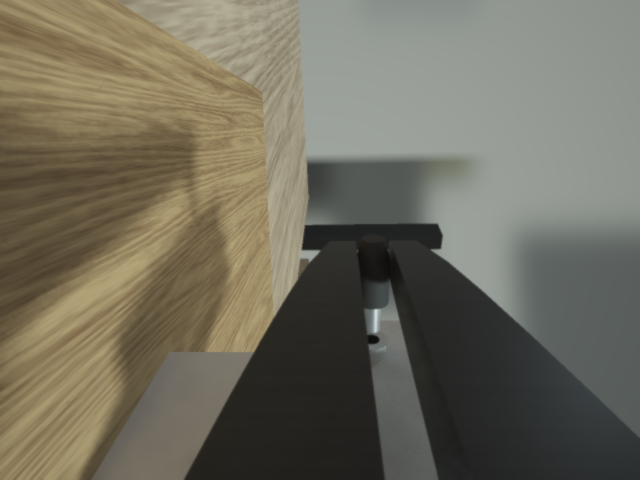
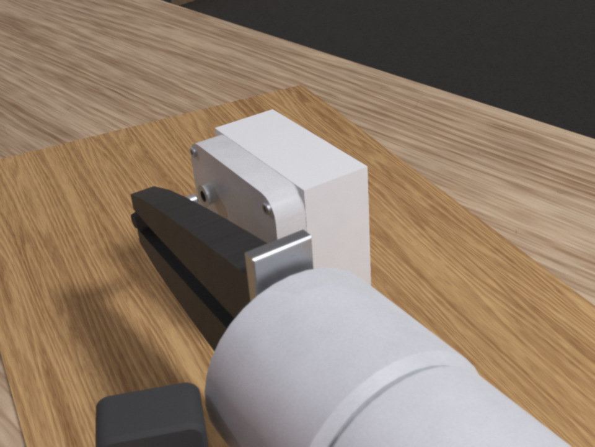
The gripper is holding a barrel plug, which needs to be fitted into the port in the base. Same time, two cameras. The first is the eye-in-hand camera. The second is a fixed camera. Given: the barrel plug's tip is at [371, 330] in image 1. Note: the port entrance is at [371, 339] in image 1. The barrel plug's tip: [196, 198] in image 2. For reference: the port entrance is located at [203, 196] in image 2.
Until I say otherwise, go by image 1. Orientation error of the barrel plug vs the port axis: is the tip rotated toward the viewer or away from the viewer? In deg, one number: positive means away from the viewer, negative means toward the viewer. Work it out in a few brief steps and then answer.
If it were straight, the barrel plug would be seen about 57° from end-on
It's seen about 57° from end-on
Its tail end leans 57 - 57 = 0°
Answer: 0
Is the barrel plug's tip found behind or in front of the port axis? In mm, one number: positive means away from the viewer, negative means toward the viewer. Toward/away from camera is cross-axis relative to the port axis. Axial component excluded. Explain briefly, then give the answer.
Image 1: tip at [371, 330], port at [371, 339]
Image 2: tip at [196, 198], port at [203, 196]
Let g be the gap along the axis, d the offset away from image 1's camera, and s the offset to the right in image 1
s ≈ 0.0 mm
In image 1 it looks 3.0 mm out along the axis: 0.82 g + 0.57 d = 3.0
In image 2 it looks 0.0 mm across the axis (down is positive): -0.59 d - 0.81 s = 0.0
Solving: g = 3.7 mm, d = 0.0 mm
Answer: 0.0
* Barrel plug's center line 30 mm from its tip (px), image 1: [373, 246]
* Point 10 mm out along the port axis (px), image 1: [371, 313]
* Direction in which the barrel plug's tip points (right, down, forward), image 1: [0.03, 0.93, 0.36]
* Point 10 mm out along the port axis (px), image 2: [184, 203]
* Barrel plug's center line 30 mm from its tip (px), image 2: [138, 219]
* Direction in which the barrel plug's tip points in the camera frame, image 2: [0.84, -0.33, 0.43]
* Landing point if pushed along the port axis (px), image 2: [203, 196]
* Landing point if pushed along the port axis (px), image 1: [371, 339]
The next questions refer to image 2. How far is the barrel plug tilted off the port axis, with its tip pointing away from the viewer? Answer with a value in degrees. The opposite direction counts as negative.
0
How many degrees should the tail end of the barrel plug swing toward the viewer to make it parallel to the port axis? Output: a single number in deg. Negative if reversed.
0
